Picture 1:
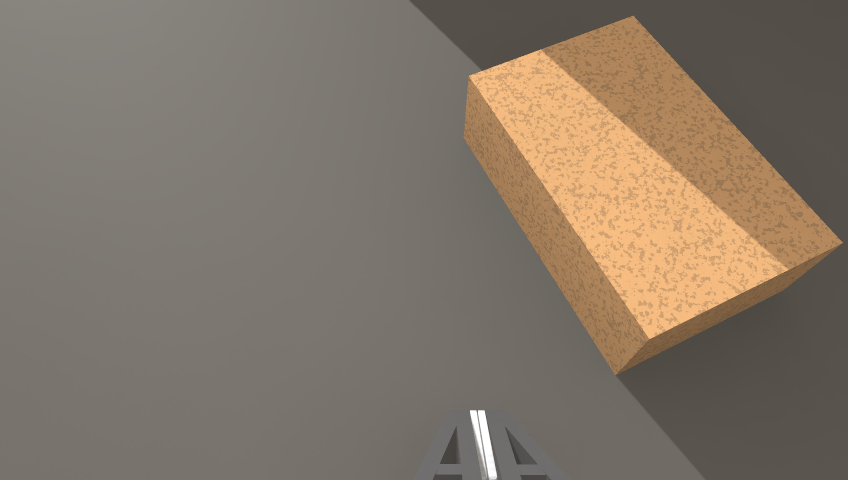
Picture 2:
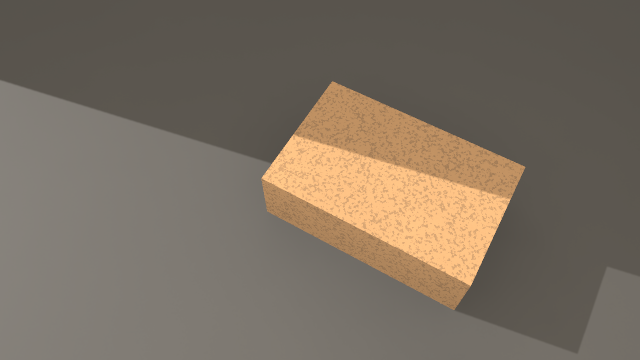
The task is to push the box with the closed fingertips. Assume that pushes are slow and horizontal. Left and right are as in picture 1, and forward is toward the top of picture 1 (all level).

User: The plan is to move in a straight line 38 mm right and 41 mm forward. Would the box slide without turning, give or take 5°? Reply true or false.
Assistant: false
